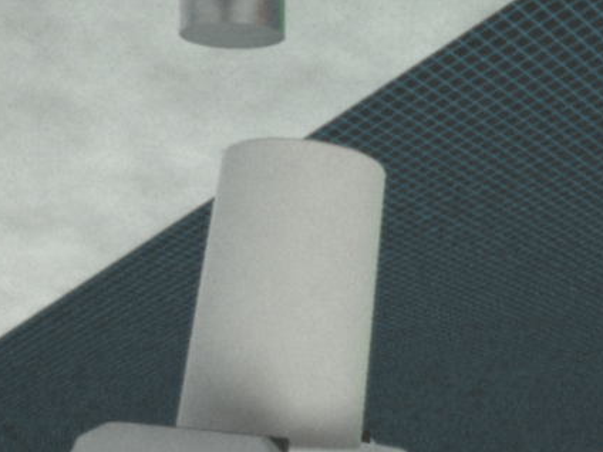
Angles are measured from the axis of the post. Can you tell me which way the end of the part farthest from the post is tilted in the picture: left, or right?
Left
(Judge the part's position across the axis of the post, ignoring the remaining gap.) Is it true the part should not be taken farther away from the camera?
Yes
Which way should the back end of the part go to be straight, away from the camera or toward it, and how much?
Away from the camera, 11 degrees.
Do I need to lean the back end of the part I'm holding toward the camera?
No.
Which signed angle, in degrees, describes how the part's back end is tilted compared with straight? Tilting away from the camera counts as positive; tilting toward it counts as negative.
-11°
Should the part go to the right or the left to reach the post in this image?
The left
